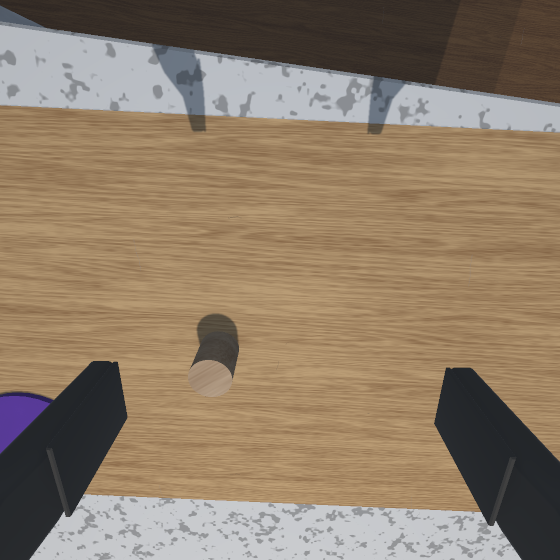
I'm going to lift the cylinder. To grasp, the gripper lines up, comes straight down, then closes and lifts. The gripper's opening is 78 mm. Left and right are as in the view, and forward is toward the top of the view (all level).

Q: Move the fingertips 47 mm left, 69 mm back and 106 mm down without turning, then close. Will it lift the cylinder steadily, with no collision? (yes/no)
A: no

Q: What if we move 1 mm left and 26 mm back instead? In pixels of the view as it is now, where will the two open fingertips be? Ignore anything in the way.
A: (135, 468) and (420, 474)

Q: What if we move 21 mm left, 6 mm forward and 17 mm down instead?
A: (71, 334) and (343, 339)
